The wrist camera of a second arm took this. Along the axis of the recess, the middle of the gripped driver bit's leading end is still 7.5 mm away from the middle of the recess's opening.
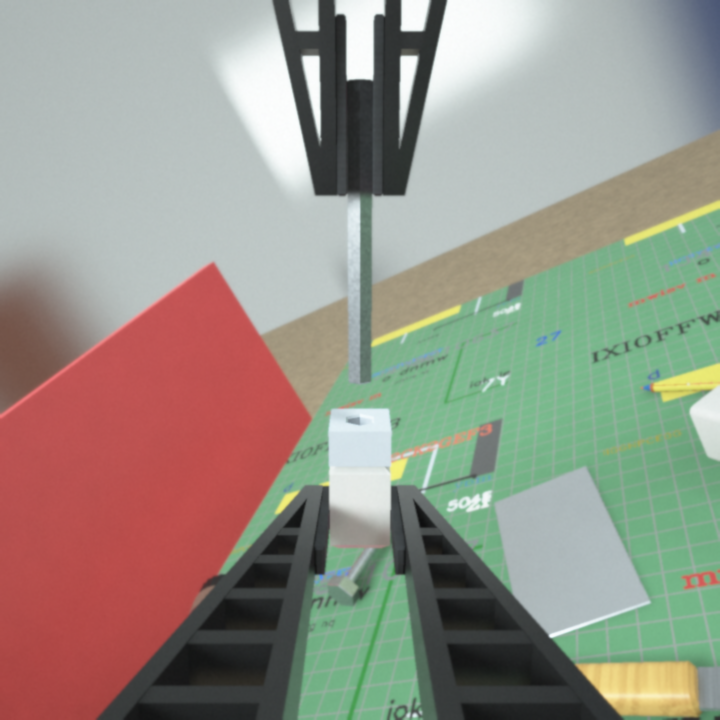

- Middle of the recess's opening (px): (359,419)
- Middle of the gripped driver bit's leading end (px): (360,381)
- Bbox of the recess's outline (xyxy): [347, 415, 372, 424]
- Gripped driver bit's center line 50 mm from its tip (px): (360,83)
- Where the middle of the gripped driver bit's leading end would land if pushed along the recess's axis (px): (360,419)
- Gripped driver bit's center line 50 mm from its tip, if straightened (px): (360,83)
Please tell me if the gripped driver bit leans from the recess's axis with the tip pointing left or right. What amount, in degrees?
0°
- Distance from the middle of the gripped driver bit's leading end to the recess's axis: 0 mm
